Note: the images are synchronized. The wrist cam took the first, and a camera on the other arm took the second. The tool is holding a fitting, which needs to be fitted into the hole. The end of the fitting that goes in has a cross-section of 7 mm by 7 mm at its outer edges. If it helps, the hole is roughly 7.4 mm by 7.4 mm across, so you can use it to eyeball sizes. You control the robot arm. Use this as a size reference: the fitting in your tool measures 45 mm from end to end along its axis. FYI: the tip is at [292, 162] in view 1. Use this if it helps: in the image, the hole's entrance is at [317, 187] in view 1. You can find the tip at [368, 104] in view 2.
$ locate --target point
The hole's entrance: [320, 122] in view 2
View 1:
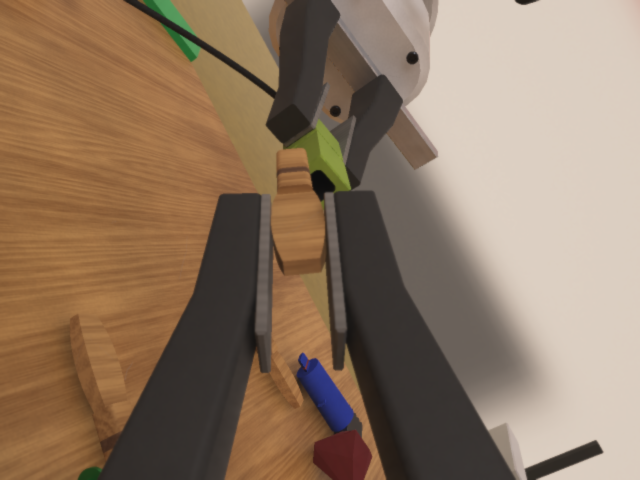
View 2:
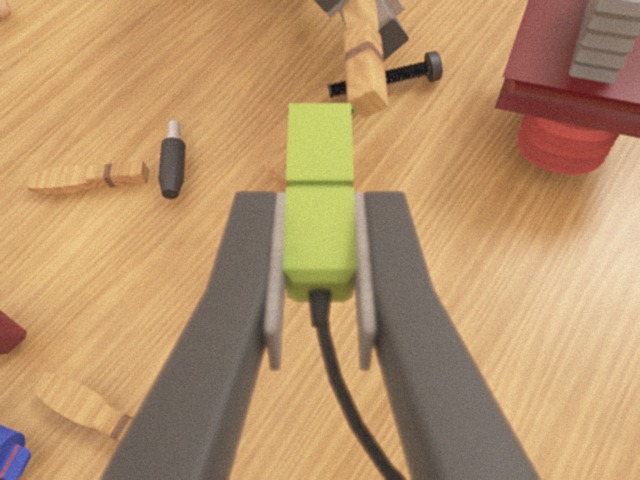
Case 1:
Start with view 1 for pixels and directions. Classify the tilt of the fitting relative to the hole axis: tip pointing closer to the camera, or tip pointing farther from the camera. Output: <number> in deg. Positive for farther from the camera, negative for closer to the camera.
-1
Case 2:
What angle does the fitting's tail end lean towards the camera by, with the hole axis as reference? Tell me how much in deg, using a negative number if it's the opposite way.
-1
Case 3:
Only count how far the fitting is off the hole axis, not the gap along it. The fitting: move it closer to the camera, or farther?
Farther
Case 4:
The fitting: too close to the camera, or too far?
Too close
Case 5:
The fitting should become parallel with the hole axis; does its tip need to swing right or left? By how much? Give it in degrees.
1° right
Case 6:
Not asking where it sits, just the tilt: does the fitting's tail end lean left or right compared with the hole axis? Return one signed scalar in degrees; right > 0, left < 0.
1
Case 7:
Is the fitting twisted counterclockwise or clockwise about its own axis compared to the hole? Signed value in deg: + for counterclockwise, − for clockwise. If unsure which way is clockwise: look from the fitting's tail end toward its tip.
-35
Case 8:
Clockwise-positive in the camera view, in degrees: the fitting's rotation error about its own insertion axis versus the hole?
35°
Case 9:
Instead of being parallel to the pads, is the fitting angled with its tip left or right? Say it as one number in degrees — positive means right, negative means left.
-2
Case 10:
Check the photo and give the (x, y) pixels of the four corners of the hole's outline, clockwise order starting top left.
[296, 185], [319, 167], [337, 188], [314, 206]
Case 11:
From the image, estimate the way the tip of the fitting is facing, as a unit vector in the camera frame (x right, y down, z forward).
[-0.08, -0.49, 0.87]
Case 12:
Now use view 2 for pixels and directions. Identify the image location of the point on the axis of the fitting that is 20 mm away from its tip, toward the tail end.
[362, 39]
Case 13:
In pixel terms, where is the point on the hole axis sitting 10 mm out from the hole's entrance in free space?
[320, 87]
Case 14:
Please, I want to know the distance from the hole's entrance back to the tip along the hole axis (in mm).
4.5
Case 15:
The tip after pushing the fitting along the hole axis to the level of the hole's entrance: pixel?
[369, 121]
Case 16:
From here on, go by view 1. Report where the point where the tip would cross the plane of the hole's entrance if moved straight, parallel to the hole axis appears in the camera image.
[292, 155]
